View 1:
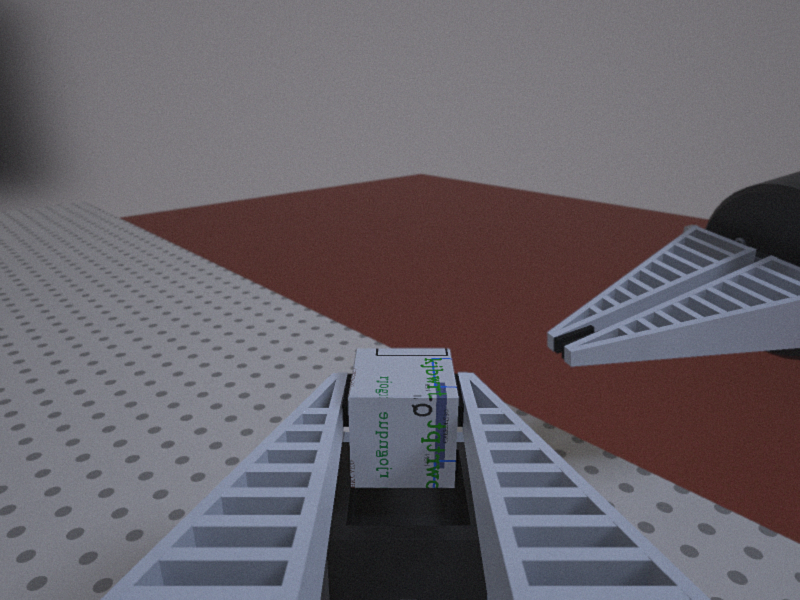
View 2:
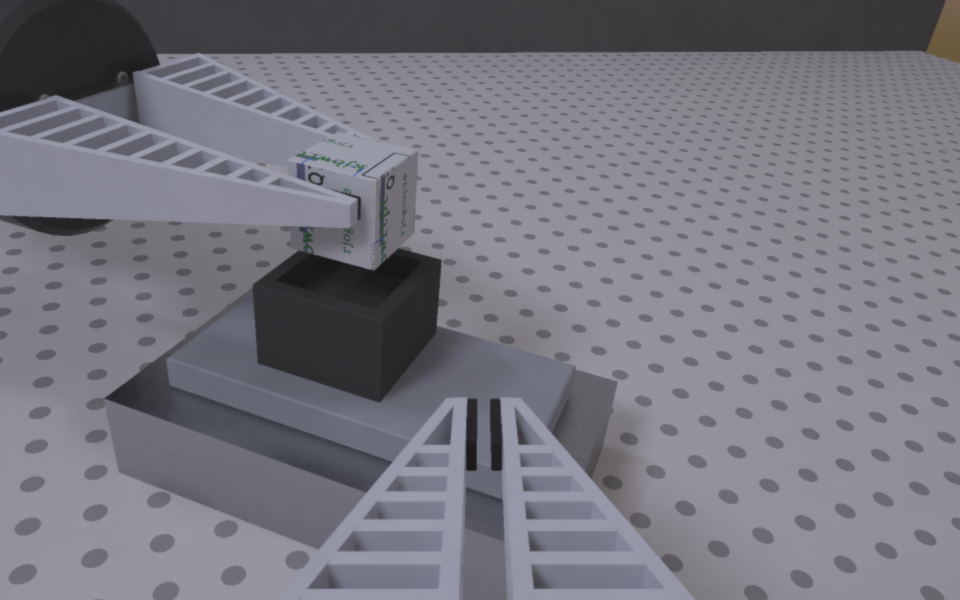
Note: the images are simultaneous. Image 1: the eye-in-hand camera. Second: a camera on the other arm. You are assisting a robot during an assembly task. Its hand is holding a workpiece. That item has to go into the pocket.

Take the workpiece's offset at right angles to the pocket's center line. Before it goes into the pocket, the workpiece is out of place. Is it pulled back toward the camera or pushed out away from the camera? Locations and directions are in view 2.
Pushed out
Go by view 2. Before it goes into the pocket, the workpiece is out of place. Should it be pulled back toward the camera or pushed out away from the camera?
Pulled back
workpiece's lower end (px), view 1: (402, 456)
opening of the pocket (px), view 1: (407, 484)
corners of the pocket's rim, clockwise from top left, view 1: (355, 450), (458, 450), (470, 525), (345, 525)
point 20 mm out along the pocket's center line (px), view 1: (408, 429)
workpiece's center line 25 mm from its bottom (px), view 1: (403, 384)
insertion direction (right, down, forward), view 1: [0.00, 0.93, 0.36]
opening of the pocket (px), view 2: (351, 270)
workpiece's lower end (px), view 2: (354, 241)
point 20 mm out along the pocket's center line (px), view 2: (352, 215)
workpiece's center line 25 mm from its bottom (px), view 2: (355, 168)
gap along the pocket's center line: 10.2 mm
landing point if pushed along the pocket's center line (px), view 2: (354, 268)
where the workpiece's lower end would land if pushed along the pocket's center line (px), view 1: (402, 484)
